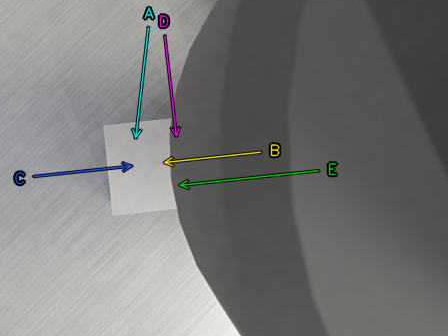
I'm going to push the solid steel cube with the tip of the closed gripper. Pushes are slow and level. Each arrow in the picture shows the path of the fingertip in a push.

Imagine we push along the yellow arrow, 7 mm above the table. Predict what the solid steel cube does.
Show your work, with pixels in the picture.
The push goes from (260, 152) to (164, 162).
In the picture, it goes mostly left.
The center of mass is at (150, 164).
The push's line passes through the center of mass.
Pushing left, through the center of mass, slides it with almost no turn.
Answer: It slides along with almost no turn.
